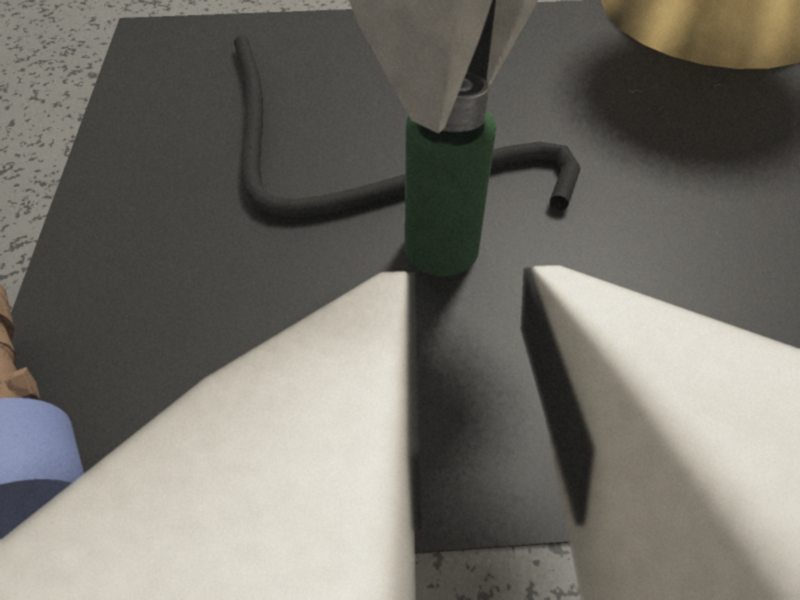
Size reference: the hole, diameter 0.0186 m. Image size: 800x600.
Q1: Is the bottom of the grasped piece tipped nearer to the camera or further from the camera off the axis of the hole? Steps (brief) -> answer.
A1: If it were straight, the grasped piece would be seen about 54° from end-on
It's seen about 65° from end-on
Its top leans 65 - 54 = 11° further from the camera, so its bottom points nearer to the camera
Final answer: nearer

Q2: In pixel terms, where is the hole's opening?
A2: [450, 124]

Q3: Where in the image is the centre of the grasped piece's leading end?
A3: [451, 116]

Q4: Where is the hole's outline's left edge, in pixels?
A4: [417, 122]

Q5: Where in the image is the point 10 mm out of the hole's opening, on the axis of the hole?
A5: [453, 93]

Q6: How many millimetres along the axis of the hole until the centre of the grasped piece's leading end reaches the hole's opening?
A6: 2.8 mm

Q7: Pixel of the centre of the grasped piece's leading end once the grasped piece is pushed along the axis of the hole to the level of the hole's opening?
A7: [450, 124]

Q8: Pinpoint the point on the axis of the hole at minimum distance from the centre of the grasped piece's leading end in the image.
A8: [451, 116]
